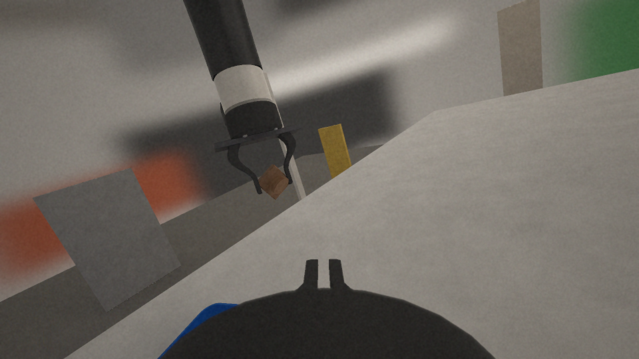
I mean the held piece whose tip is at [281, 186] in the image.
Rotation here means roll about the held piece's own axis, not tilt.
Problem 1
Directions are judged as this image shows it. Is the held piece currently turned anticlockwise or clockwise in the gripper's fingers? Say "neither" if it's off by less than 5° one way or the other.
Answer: anticlockwise
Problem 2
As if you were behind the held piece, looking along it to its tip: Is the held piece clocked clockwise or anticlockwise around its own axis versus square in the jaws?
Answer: clockwise
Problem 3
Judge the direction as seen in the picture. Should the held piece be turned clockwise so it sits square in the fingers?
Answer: yes
